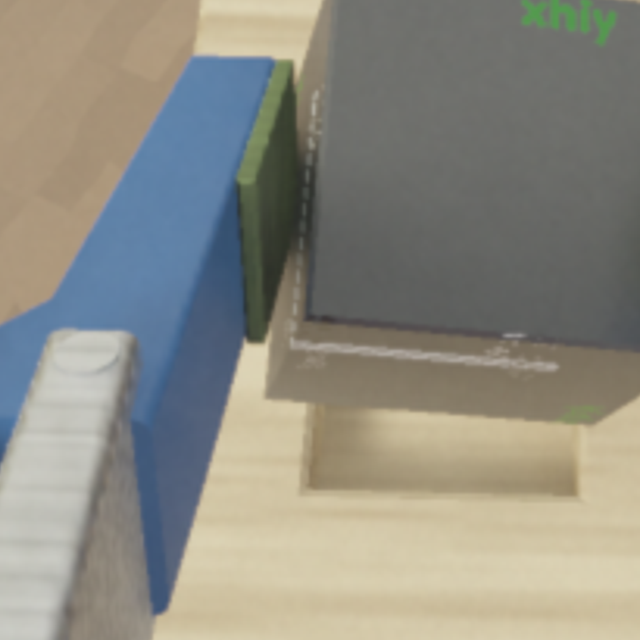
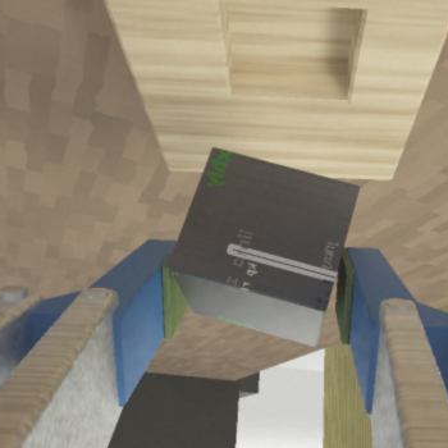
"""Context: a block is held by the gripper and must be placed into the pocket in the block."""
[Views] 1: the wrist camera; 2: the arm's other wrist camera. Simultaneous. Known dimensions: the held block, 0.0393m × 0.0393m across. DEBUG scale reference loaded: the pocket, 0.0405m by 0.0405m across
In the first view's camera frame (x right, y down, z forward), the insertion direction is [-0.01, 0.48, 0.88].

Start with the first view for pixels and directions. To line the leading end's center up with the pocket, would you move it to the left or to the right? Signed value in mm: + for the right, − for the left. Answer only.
0.5
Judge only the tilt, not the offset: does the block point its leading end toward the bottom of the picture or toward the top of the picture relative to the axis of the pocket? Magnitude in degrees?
1 degree up
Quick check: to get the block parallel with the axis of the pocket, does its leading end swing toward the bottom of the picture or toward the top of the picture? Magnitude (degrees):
1 degree down
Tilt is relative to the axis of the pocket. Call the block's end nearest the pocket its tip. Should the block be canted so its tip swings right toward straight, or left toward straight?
Right
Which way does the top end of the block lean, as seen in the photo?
Right
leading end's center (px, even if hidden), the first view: (438, 252)
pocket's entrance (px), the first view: (448, 355)
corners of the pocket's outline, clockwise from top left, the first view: (328, 227), (578, 234), (580, 494), (307, 487)
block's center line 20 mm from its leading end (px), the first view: (478, 197)
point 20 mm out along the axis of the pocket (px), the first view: (446, 318)
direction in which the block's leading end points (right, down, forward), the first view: [-0.25, 0.45, 0.86]
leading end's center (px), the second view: (286, 200)
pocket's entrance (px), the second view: (290, 59)
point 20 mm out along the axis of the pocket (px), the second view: (287, 113)
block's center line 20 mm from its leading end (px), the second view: (266, 263)
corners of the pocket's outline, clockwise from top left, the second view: (218, 4), (363, 12), (347, 102), (231, 97)
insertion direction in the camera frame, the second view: [0.03, -0.96, 0.29]
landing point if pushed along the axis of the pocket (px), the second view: (291, 59)
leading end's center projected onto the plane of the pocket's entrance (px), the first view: (445, 355)
